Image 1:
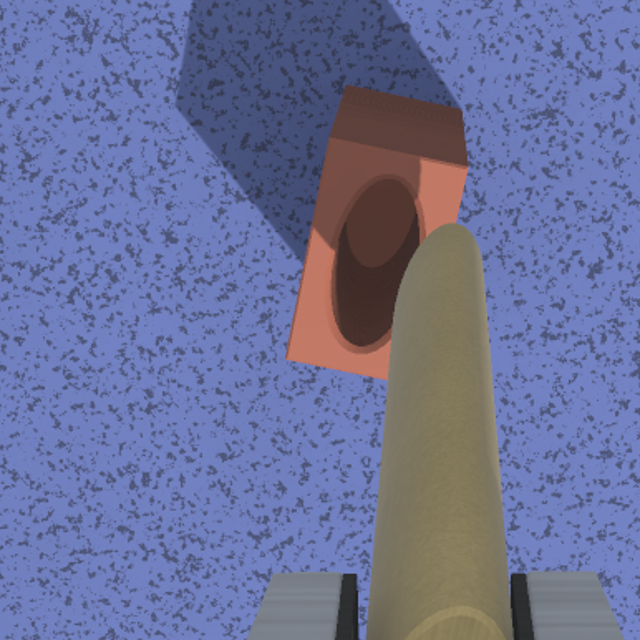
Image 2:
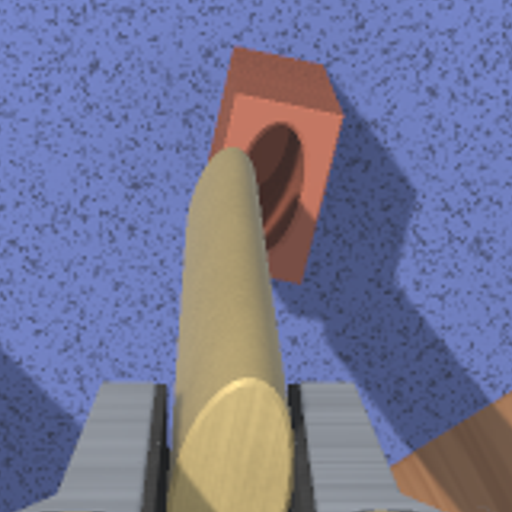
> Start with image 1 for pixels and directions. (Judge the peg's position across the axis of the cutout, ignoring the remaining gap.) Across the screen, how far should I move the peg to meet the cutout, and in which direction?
10 mm to the left
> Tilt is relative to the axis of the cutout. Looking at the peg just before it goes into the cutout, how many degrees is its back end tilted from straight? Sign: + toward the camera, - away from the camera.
-3°
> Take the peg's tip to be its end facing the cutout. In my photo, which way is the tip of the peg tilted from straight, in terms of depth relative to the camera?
Toward the camera
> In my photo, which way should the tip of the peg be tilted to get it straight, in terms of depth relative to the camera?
Away from the camera
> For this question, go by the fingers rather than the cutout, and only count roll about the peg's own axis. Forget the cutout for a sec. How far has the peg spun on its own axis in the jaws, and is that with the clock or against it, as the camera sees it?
12 degrees with the clock
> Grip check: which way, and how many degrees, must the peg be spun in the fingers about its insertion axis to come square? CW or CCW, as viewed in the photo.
CCW 12°
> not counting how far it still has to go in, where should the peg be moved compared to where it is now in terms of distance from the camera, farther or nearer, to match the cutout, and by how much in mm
nearer, 1 mm
